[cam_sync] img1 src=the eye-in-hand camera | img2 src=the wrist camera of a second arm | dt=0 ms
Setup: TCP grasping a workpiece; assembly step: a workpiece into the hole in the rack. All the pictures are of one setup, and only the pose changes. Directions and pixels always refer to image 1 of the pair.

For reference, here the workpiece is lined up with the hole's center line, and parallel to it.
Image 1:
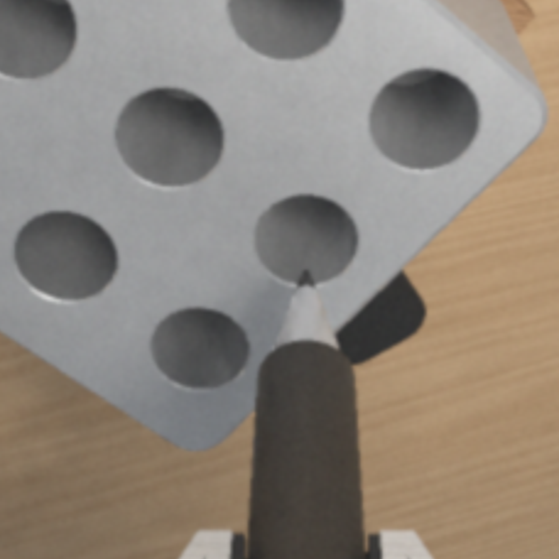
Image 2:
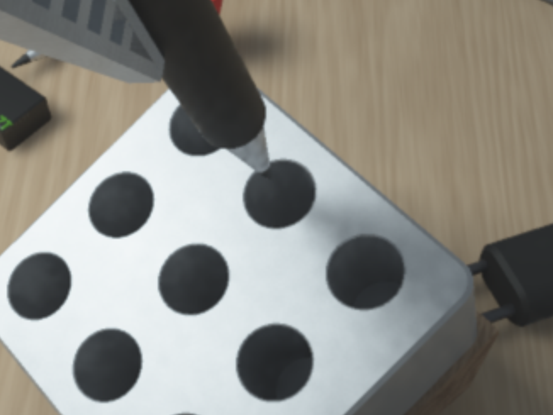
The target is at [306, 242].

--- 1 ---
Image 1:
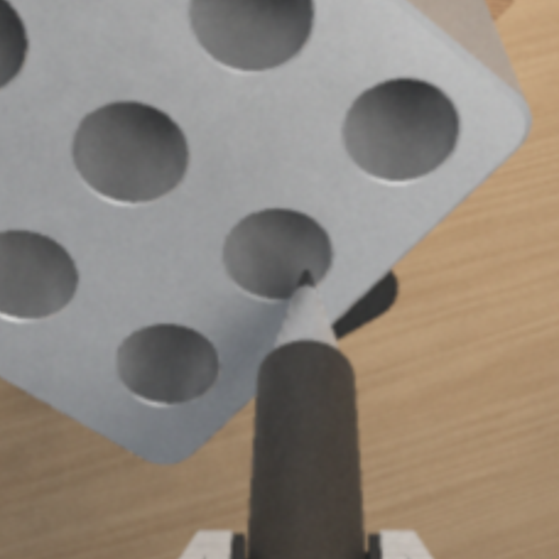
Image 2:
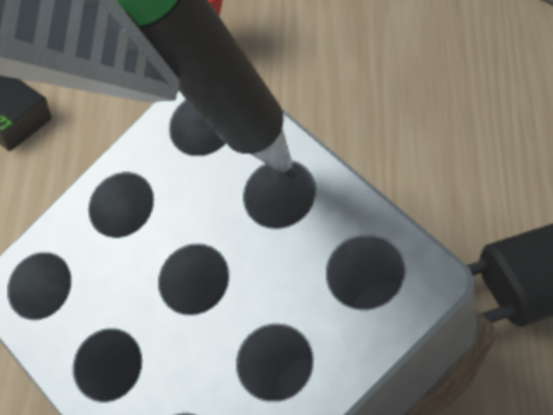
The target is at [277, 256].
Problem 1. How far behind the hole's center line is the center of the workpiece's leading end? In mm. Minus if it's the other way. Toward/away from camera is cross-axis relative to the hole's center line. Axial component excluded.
3

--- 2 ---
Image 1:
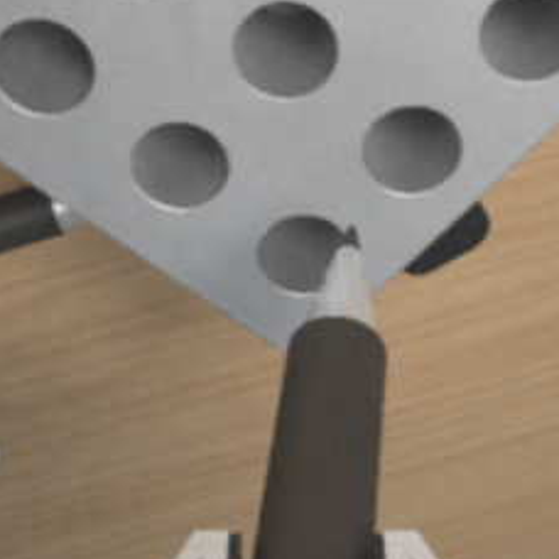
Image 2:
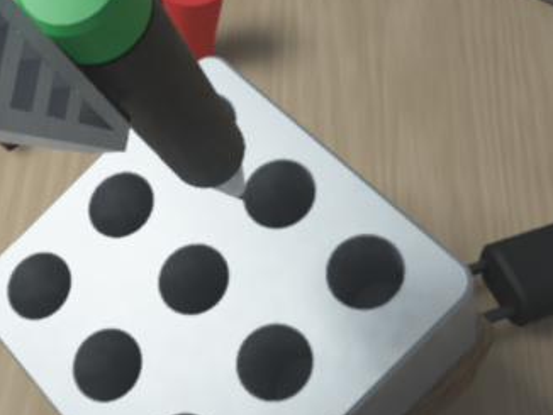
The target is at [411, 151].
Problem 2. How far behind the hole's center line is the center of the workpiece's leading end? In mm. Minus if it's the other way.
-2

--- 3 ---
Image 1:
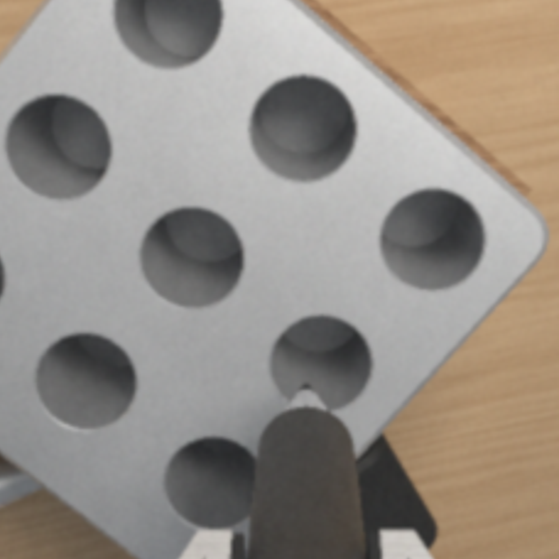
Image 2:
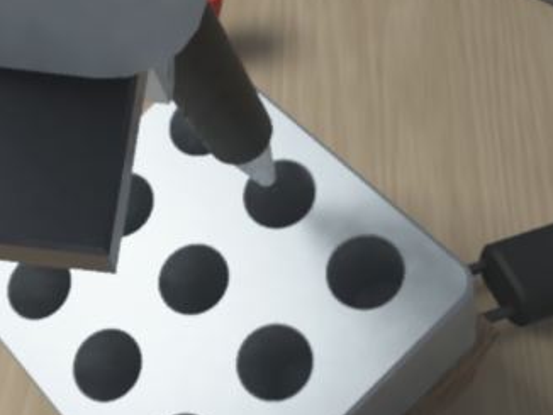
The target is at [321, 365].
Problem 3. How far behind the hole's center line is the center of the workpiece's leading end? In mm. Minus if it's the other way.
1

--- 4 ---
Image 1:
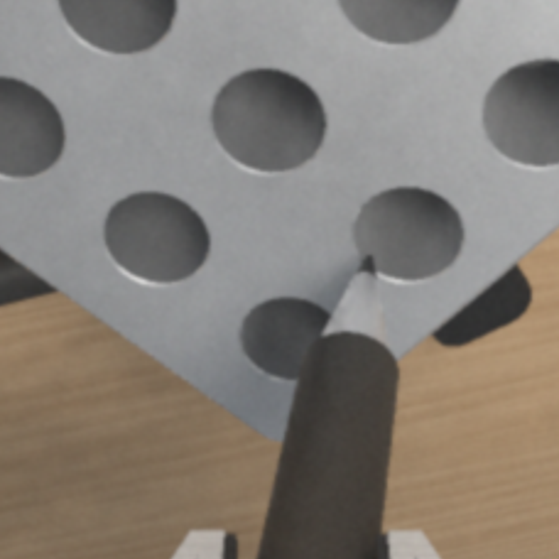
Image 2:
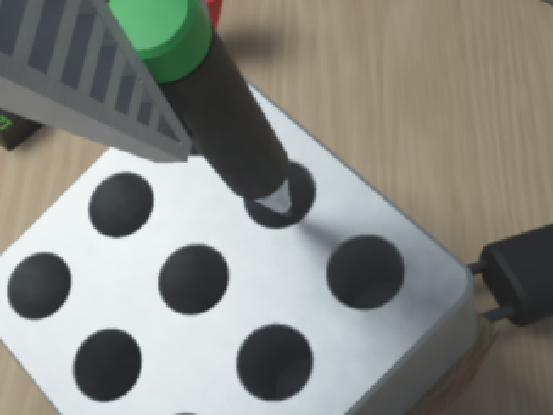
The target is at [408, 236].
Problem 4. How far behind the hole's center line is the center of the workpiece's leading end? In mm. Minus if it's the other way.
4
